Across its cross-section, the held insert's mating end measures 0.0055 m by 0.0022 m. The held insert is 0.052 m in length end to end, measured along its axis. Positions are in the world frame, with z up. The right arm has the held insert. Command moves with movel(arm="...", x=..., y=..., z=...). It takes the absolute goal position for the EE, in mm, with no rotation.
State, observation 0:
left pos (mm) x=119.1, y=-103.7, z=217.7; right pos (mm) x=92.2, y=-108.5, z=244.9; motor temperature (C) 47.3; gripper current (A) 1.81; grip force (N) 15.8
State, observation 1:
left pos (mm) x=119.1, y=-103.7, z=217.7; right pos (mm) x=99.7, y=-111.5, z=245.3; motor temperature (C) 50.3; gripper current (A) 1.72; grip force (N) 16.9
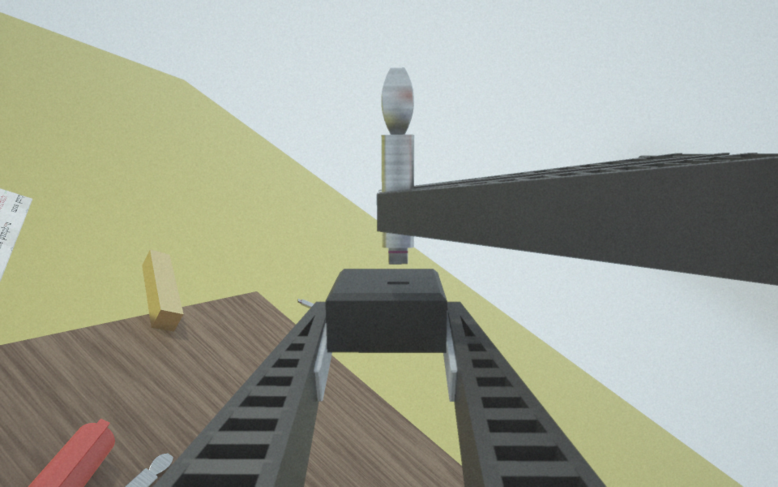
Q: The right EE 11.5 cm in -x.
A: movel(arm="right", x=-15.3, y=-111.5, z=245.3)
